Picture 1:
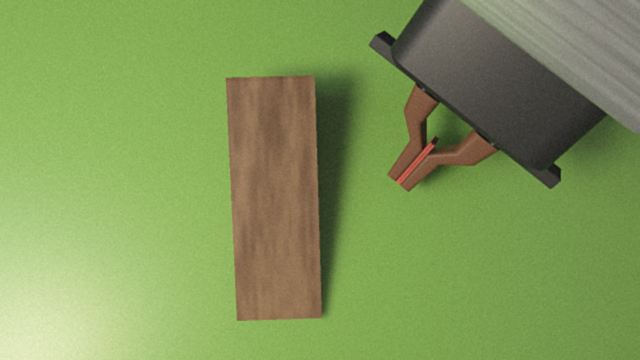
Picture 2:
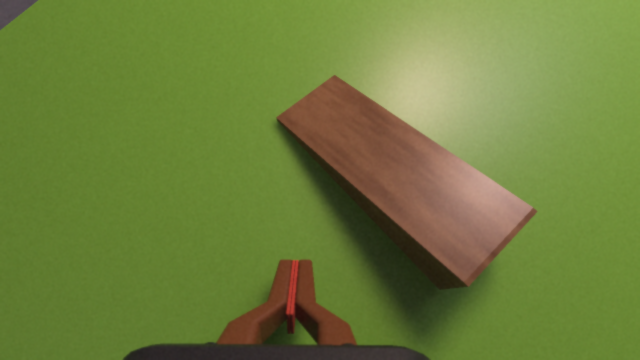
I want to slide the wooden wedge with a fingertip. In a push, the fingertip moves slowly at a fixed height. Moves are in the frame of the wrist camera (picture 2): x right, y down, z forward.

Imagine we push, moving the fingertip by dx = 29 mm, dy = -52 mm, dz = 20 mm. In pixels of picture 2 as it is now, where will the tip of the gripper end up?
(360, 146)

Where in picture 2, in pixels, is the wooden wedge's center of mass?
(408, 185)

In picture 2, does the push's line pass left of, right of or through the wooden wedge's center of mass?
Left of it

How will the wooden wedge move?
It slides, and turns clockwise by about 15° (seen from above).

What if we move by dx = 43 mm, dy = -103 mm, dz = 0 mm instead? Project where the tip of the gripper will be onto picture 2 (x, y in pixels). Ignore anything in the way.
(400, 18)
